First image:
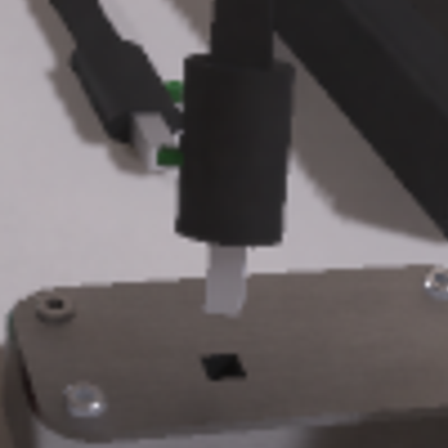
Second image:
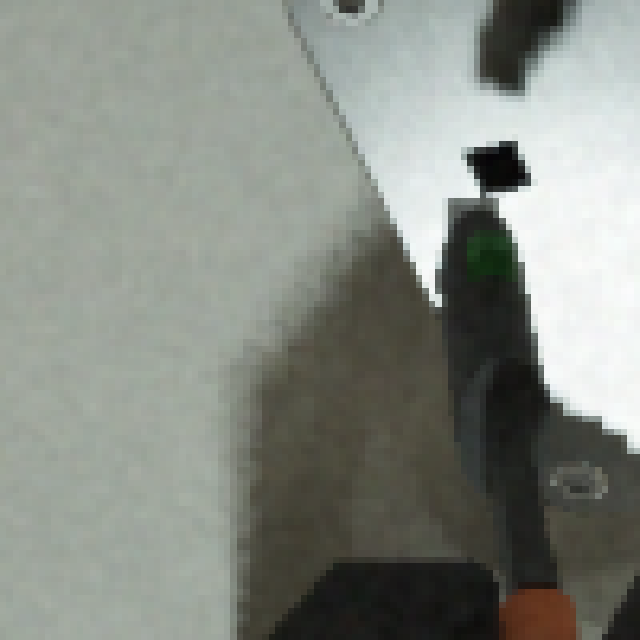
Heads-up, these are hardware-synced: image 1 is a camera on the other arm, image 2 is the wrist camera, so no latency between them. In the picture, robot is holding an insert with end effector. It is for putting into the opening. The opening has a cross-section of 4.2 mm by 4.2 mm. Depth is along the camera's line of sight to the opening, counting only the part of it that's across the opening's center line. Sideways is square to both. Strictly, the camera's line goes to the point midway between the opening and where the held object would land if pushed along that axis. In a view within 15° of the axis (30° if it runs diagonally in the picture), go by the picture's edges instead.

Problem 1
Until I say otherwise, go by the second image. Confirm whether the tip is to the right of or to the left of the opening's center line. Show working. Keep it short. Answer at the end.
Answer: Tip at (470,220), opening at (498,168)
Gap along the axis ≈ 8.4 mm
Pushed straight in, it lands at (487,159)
Its miss has a component of 13.6 px to the left
Scale that way ≈ 13.94 px/mm
Offset = 13.6 / 13.94 = 1.0 mm
=> Left

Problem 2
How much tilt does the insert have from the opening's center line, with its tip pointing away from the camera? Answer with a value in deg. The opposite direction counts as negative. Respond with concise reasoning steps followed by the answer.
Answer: Tip at (470,220)
30 mm back along its center line: (509,462)
If it were straight, that would be at (399,486)
The difference has a component of 40.7 px nearer to the camera
At about 12.48 px/mm, that's 40.7 / 12.48 = 3.3 mm
Its rear end leans asin(3.3 / 30) = 6° that way, so its tip points further from the camera
=> 6

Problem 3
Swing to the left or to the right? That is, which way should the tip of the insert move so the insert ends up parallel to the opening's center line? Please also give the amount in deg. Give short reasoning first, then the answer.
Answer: Tip at (470,220)
30 mm back along its center line: (509,462)
If it were straight, that would be at (399,486)
The difference has a component of 99.6 px to the right
At about 16.87 px/mm, that's 99.6 / 16.87 = 5.9 mm
Its rear end leans asin(5.9 / 30) = 11° that way, so its tip points to the left
=> Right, 11°
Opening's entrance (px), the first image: (222,366)
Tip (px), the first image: (223,307)
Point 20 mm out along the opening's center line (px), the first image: (243,212)
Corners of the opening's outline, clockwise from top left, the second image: (461,151), (514,139), (535,185), (482,197)
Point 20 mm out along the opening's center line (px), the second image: (458,323)
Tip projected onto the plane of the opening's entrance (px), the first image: (215,370)
